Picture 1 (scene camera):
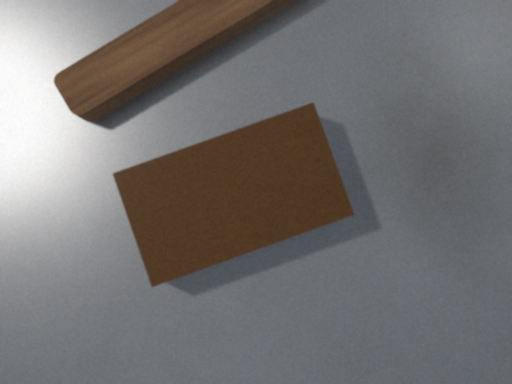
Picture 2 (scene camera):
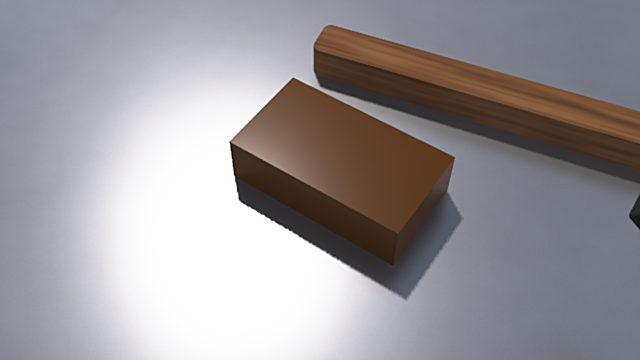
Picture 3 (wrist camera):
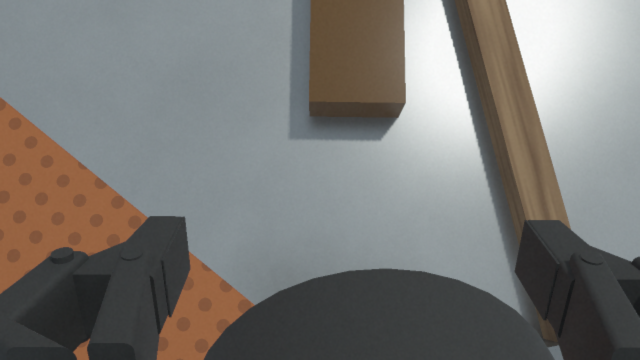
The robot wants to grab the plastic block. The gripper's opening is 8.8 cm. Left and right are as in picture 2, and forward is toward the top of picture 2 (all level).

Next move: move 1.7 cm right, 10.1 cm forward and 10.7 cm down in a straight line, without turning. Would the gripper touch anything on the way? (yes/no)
no
